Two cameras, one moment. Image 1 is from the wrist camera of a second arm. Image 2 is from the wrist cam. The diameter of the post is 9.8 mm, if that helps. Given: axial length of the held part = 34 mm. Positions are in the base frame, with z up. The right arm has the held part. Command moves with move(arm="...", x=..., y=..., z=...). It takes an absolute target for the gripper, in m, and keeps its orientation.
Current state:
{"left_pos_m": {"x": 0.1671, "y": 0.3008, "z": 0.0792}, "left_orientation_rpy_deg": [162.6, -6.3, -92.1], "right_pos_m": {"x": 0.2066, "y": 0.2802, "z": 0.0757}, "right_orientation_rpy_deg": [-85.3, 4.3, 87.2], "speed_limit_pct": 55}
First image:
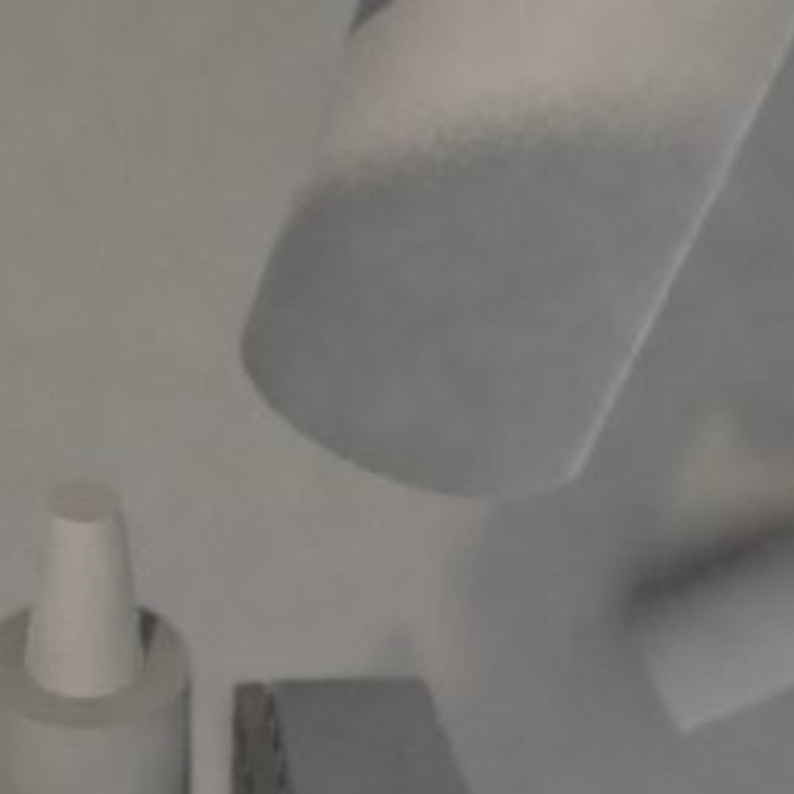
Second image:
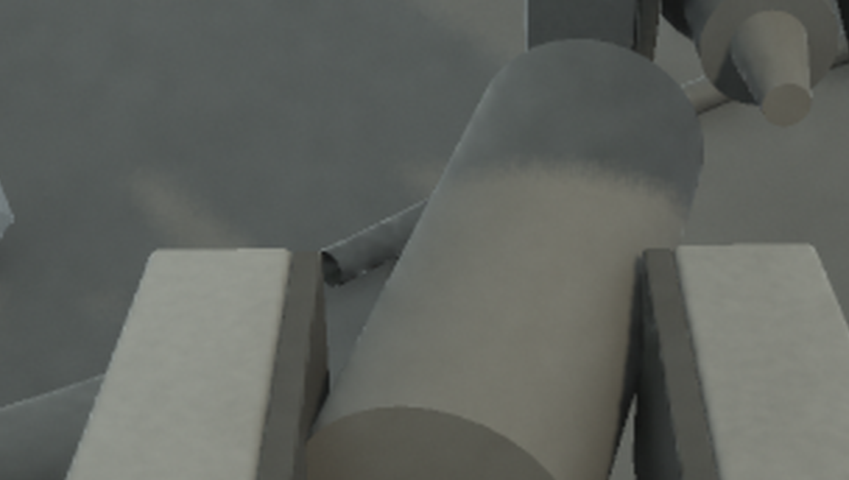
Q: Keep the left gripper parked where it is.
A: move(arm="left", x=0.1671, y=0.3008, z=0.0792)

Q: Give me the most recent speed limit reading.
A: 55%
